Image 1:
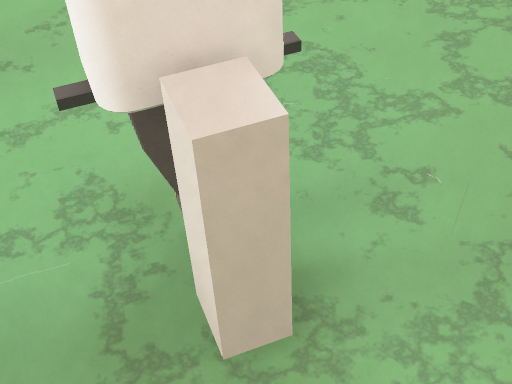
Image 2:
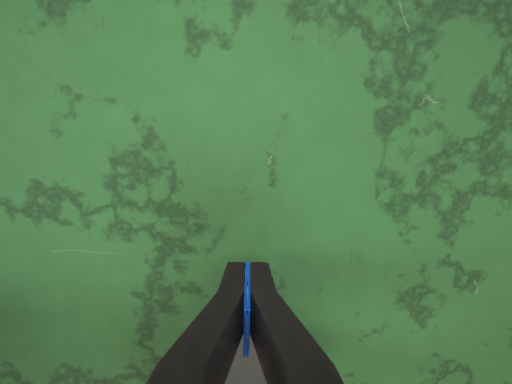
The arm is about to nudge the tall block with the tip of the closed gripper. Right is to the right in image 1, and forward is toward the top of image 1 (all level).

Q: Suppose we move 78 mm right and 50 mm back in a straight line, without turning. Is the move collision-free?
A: No
